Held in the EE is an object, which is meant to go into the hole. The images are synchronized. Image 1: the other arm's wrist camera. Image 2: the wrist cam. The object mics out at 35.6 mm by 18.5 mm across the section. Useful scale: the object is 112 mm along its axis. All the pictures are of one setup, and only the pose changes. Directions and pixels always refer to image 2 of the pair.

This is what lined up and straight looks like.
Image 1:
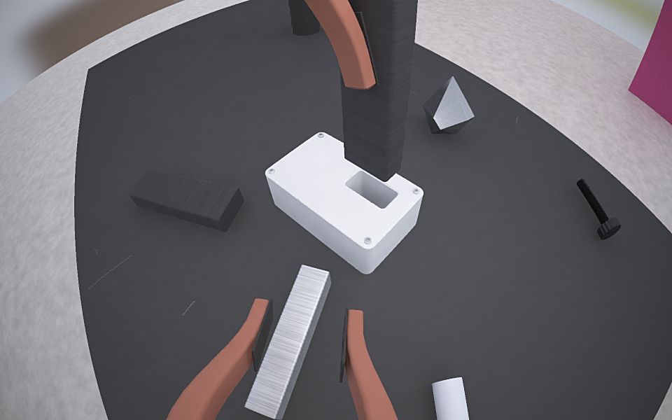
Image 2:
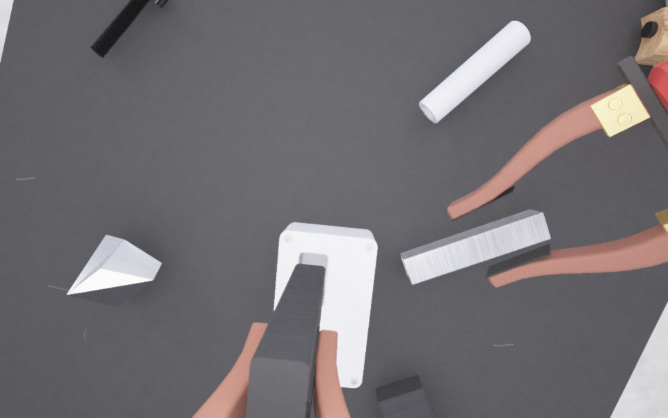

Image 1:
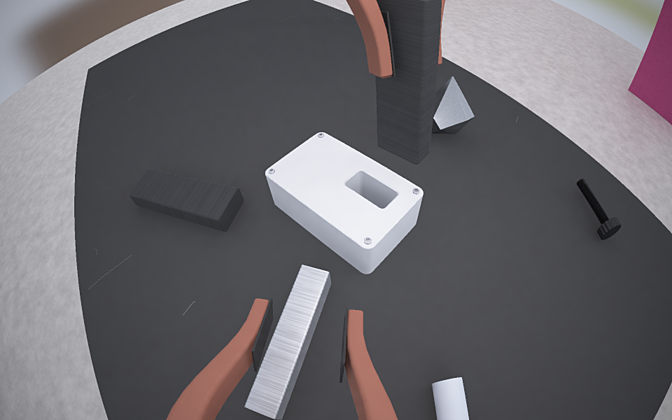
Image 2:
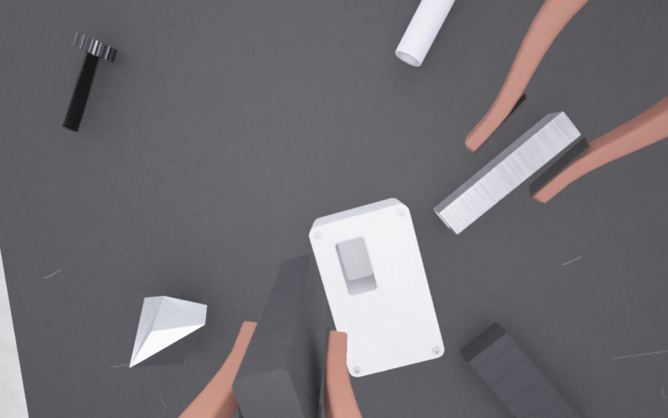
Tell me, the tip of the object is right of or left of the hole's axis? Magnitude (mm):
32 mm left

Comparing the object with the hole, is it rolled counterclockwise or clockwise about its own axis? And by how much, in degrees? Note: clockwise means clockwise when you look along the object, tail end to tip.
0.6° counterclockwise

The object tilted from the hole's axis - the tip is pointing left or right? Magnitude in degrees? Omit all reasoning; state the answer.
1.2° left
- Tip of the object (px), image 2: (303, 284)

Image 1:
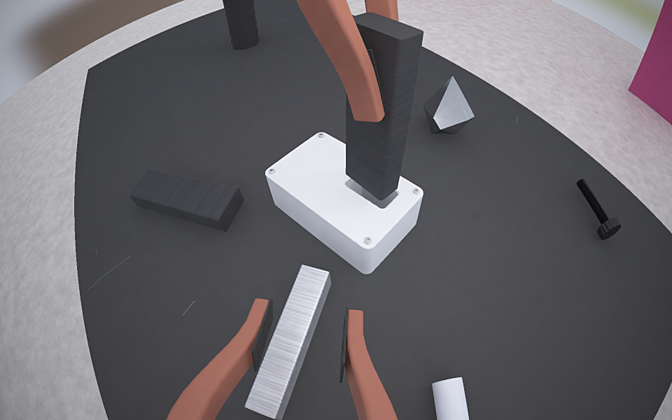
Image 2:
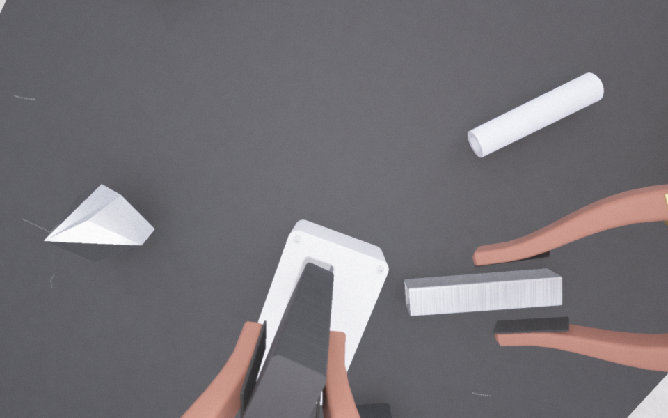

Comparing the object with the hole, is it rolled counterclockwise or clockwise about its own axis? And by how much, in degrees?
4.5° clockwise

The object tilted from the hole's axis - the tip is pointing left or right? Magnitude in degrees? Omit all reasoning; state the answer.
0.8° right
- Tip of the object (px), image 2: (309, 293)
